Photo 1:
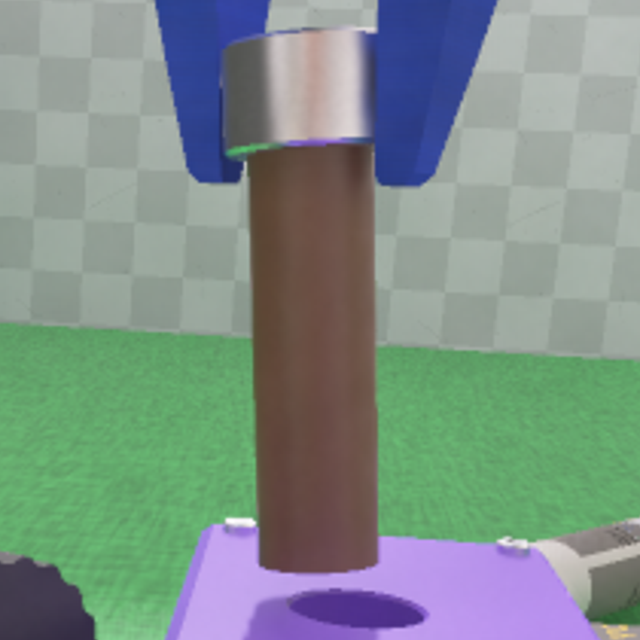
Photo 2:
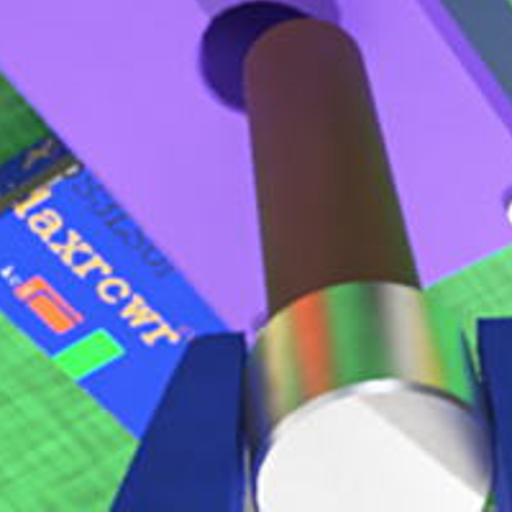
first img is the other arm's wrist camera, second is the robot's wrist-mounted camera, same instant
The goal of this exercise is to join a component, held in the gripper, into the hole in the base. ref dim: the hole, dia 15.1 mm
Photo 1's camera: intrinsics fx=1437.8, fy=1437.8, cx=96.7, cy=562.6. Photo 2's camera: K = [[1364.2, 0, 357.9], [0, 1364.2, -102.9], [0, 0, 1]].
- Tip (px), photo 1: (318, 562)
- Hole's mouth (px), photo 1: (357, 607)
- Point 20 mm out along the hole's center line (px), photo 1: (373, 432)
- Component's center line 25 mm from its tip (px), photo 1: (313, 340)
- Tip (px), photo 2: (304, 71)
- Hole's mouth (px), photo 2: (263, 59)
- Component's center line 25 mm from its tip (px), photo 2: (329, 213)
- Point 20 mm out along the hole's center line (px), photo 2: (253, 165)
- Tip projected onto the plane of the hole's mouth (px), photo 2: (305, 50)
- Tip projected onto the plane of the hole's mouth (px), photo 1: (314, 600)
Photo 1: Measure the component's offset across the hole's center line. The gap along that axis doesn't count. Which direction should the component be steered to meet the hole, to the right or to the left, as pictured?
It should be steered to the right.
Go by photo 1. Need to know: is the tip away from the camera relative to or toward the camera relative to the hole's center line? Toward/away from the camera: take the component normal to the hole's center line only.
Away
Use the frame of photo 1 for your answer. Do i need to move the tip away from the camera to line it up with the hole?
No
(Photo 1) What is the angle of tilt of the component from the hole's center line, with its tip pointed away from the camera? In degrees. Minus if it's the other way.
-3
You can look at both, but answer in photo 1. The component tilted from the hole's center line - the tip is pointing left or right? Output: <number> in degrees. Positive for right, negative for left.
6
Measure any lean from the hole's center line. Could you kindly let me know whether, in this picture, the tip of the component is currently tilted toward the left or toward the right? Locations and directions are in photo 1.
The tip is tilted toward the right.
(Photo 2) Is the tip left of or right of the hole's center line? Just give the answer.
Right
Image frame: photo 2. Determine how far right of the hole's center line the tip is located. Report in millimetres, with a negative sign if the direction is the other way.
4.7
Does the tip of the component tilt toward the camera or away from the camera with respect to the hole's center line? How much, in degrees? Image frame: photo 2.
Away, 1°
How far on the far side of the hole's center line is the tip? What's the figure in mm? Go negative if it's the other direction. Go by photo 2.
-1.6
